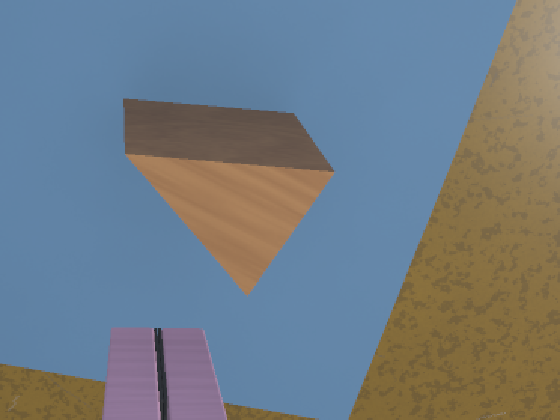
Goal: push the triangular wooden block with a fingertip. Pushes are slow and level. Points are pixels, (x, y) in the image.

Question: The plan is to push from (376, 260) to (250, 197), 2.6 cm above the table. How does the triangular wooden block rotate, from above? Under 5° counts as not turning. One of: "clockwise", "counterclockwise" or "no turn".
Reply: no turn
